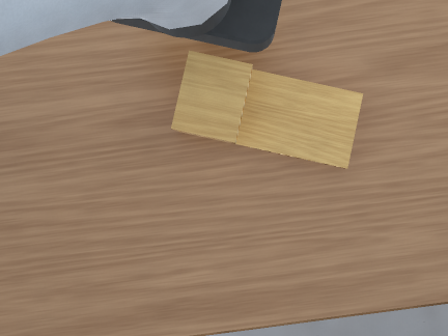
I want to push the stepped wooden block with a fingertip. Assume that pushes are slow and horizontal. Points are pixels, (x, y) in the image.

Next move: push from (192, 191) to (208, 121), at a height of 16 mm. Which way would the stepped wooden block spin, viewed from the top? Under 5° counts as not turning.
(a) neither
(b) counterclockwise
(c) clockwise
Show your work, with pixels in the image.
In the image, it goes mostly up.
The center of mass is at (248, 107).
The push's line passes left of the center of mass.
Pushing up, left of the center of mass, turns it clockwise.
Answer: c
